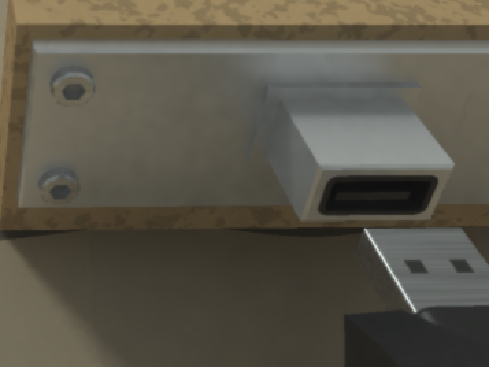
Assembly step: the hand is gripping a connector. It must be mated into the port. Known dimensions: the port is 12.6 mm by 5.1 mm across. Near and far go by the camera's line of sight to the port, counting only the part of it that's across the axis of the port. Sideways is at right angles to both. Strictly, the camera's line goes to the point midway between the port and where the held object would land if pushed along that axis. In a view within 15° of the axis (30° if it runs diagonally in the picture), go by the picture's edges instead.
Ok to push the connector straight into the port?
Yes. It's lined up and straight, so guide it straight in.
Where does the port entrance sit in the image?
(377, 195)
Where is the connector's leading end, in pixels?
(406, 240)
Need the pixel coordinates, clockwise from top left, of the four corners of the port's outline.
(334, 180), (432, 180), (419, 209), (323, 210)
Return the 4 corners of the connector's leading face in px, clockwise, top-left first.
(362, 227), (461, 226), (449, 252), (352, 253)
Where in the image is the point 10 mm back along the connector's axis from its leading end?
(454, 312)
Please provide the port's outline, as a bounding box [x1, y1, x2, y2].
[323, 180, 432, 210]
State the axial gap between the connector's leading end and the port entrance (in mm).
7.2
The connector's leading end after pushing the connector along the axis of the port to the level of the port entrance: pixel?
(377, 195)
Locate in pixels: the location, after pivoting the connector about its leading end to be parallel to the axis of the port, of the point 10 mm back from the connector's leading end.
(453, 312)
